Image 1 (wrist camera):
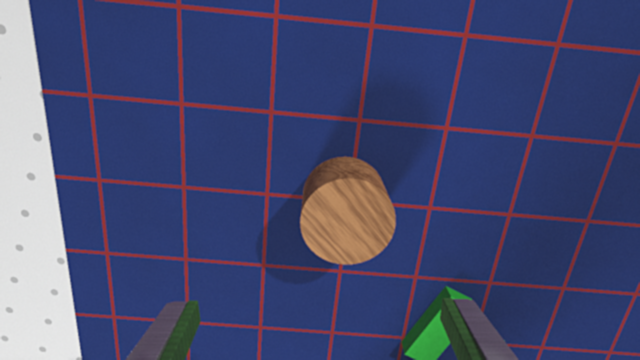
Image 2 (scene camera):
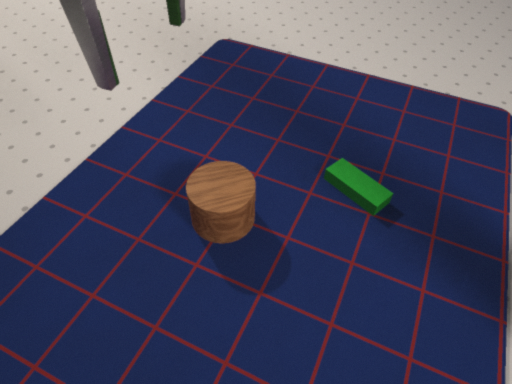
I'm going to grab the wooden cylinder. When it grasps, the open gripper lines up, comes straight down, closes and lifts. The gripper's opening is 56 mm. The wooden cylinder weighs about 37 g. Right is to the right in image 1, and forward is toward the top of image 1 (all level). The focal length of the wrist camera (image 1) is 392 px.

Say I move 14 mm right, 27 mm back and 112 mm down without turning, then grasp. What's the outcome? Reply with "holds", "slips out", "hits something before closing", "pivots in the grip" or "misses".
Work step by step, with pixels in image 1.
Open fingertips: (292, 212) and (398, 211)
Their height above the table: 22 mm
Way in: clear.
The fingers overlap it by 14 mm from their tips.
Width at the pads: 46 mm
Once gripped, the pads press on it head-on.
Weight: about 37 g
Center of mass: (345, 208), 0 mm horizontally from the middle of where it's gripped
The pads can hold that.
Answer: holds
